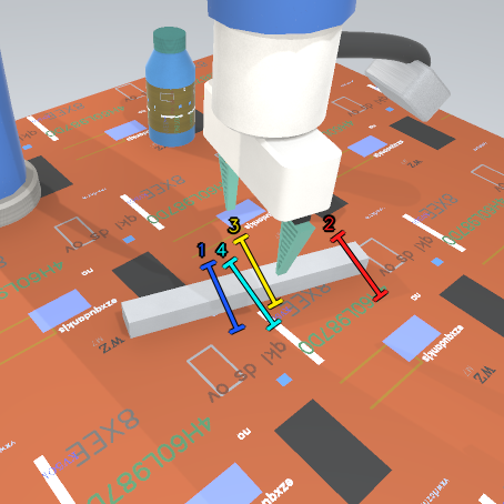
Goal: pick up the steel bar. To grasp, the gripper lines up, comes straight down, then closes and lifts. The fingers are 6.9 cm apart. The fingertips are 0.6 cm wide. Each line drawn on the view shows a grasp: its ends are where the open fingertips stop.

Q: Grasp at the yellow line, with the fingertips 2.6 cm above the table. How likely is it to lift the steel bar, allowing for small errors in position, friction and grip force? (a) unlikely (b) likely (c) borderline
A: a
